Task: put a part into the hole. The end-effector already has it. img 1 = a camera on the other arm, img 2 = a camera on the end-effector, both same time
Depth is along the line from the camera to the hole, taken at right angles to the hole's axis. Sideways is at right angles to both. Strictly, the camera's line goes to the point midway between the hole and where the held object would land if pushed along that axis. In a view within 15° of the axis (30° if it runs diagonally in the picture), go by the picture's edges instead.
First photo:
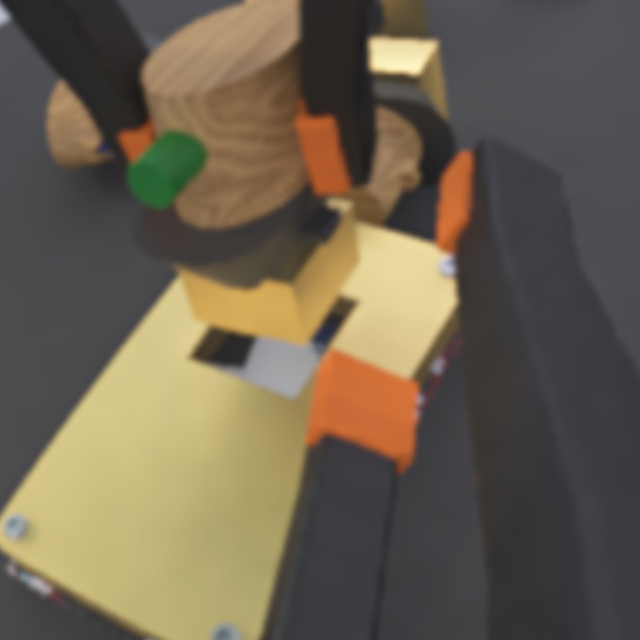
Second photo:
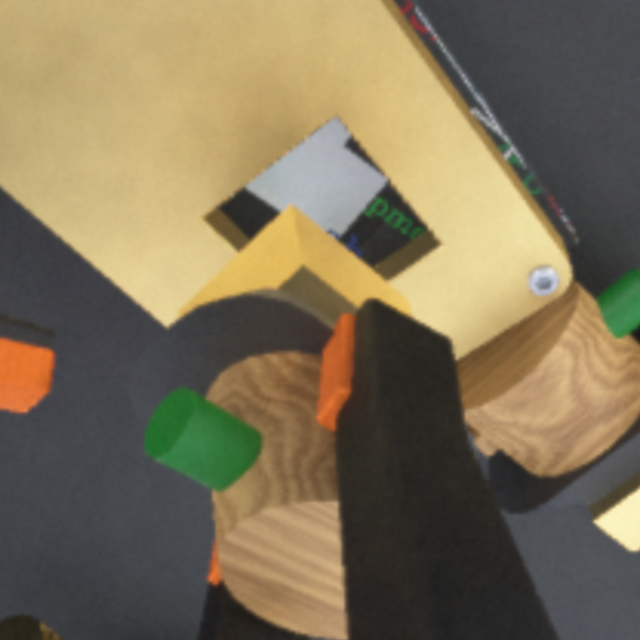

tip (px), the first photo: [279, 293]
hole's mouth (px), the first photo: [272, 328]
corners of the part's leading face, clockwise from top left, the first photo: [257, 247], [357, 266], [304, 346], [199, 322]
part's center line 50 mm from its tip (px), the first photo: [232, 83]
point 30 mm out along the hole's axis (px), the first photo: [243, 233]
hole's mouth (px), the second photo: [325, 233]
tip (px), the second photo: [295, 300]
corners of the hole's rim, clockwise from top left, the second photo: [202, 220], [335, 118], [442, 246], [316, 331]
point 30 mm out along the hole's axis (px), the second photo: [328, 340]
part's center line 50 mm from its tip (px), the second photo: [335, 531]
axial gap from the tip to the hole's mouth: 15.2 mm
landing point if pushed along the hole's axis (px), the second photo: [295, 248]
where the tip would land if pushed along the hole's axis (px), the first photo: [292, 339]
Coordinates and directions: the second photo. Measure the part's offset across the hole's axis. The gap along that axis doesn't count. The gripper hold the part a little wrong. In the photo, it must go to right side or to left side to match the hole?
Right side
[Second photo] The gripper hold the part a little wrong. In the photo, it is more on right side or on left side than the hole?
Left side
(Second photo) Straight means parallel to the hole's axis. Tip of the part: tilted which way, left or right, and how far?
6° to the left
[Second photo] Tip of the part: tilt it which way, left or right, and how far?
6° to the right
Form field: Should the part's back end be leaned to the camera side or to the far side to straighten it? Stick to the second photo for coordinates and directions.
The back end should be leaned 2° to the camera side.
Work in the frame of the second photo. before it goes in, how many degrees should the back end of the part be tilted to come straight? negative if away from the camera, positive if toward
+2°
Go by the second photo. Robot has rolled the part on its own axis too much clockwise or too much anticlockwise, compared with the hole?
anticlockwise
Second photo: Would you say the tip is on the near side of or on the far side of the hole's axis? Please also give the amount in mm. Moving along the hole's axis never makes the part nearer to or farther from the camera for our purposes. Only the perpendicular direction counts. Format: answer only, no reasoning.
far side, 3.2 mm
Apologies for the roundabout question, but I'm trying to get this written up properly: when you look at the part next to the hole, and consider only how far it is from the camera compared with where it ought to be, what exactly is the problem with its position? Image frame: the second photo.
It's too far from the camera
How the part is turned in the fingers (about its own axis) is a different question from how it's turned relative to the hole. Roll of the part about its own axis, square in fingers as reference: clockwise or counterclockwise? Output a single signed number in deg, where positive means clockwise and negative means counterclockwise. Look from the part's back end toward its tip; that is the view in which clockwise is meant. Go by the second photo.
16
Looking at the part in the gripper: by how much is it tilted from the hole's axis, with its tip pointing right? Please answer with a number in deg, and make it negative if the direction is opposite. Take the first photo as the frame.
-2
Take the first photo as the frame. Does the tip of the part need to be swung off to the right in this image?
Yes.
